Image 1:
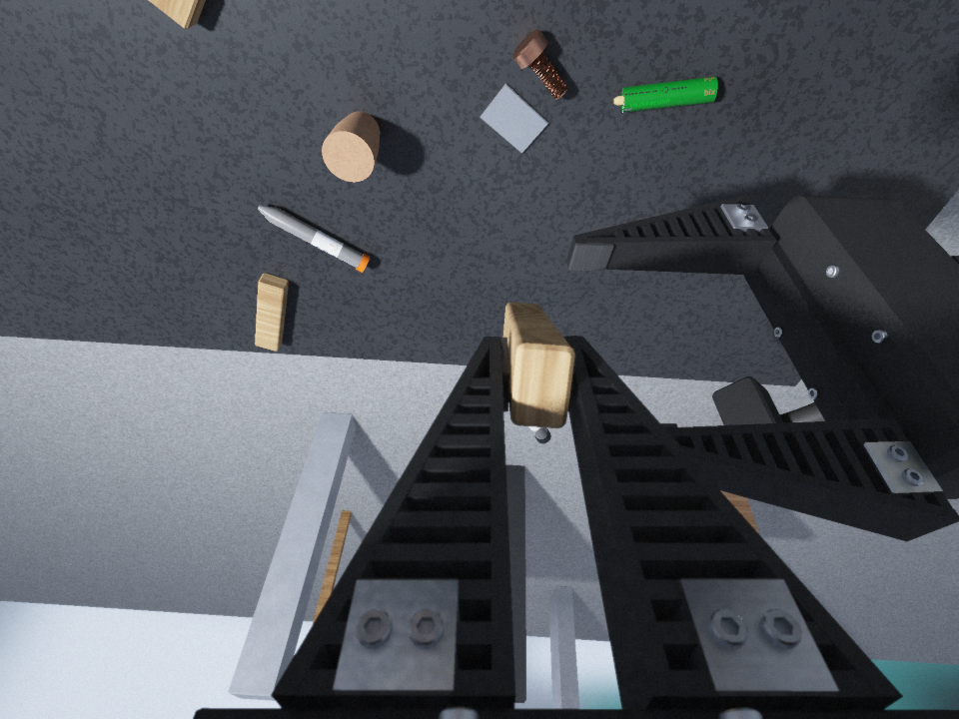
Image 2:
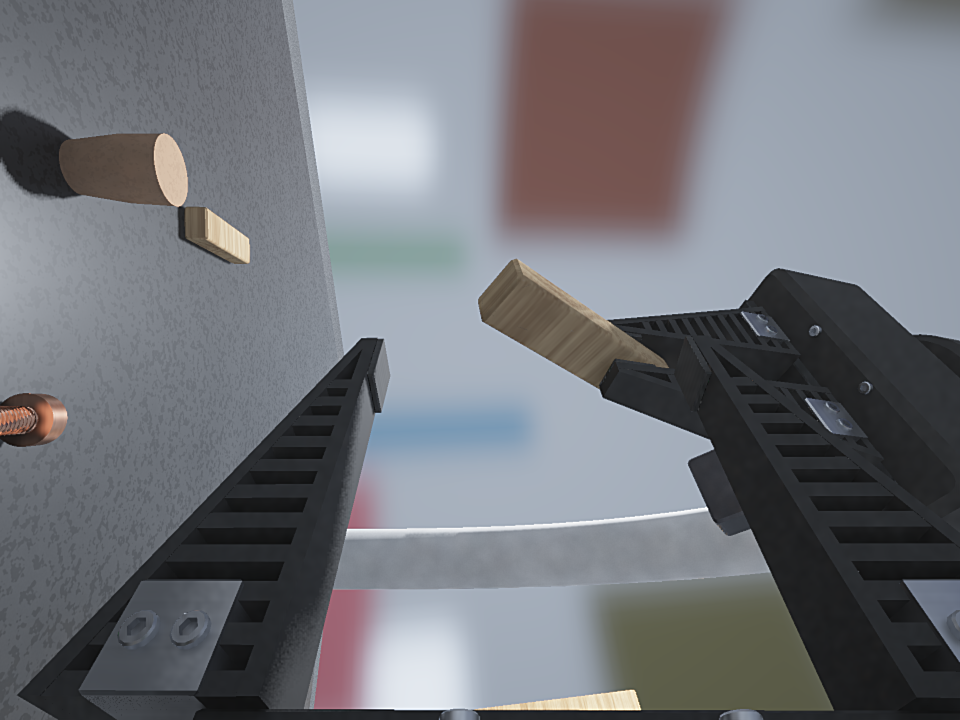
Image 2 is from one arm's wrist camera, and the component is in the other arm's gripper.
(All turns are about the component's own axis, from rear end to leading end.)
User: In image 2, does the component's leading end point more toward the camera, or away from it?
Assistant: Toward
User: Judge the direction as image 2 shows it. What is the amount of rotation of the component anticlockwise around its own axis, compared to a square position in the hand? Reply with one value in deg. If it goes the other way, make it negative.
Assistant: 5
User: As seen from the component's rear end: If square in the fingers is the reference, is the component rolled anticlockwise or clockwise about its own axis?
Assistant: Clockwise
